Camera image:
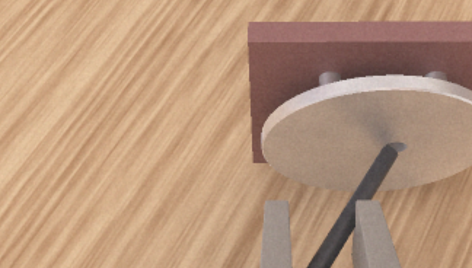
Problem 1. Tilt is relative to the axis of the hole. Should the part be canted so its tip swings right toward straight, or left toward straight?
Left
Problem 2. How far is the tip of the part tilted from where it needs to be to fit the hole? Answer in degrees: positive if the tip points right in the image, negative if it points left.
+28°
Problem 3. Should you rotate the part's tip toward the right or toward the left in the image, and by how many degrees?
Toward the left, 28°
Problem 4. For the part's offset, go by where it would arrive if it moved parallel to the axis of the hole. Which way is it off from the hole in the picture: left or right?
Left
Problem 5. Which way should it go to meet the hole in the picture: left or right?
Right
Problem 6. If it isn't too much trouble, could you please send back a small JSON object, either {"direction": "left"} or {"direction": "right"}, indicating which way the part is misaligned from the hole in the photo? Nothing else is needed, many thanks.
{"direction": "left"}
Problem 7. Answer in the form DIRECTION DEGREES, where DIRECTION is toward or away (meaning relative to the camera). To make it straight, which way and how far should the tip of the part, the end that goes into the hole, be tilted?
toward 21
